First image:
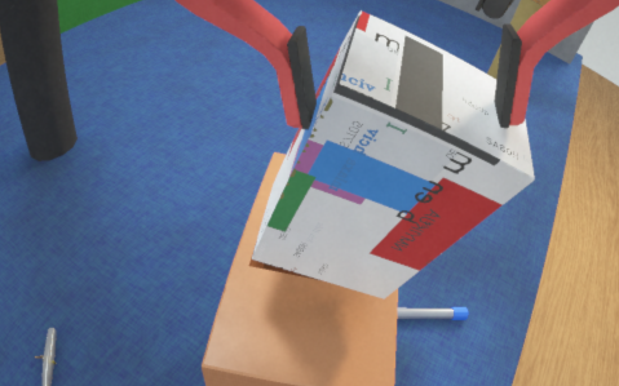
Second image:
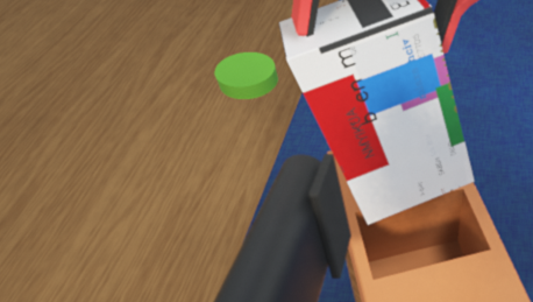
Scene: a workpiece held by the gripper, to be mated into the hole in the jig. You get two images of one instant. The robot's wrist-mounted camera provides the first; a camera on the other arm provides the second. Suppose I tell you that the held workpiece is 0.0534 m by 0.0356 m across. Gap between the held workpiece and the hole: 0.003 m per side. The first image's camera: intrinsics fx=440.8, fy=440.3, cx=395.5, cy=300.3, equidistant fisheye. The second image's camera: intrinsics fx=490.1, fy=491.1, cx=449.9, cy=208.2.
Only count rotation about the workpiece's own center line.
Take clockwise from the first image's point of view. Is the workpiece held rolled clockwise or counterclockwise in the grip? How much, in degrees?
clockwise, 5 deg

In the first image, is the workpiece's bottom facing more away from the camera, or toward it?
away

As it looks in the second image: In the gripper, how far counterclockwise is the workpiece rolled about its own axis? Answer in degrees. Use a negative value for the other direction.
-5
